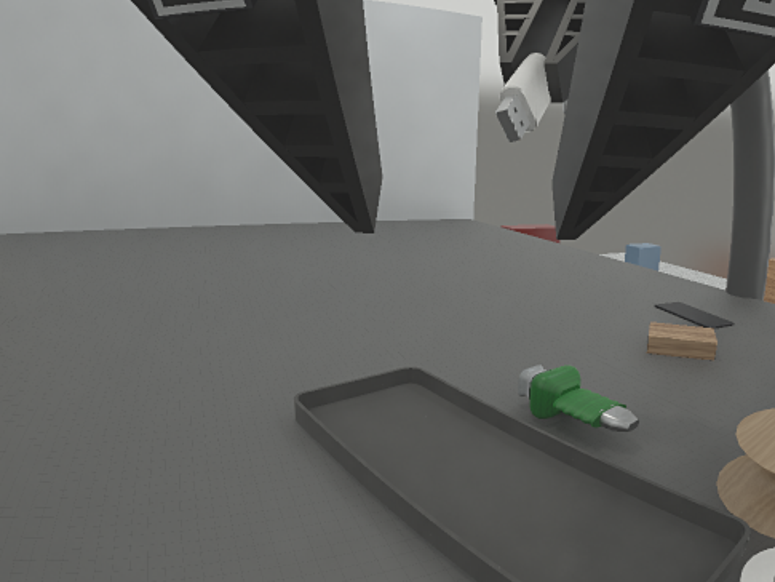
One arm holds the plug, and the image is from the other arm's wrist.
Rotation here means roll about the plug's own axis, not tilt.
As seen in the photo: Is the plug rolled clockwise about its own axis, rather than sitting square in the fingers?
No

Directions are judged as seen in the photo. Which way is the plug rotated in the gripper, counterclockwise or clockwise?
Counterclockwise
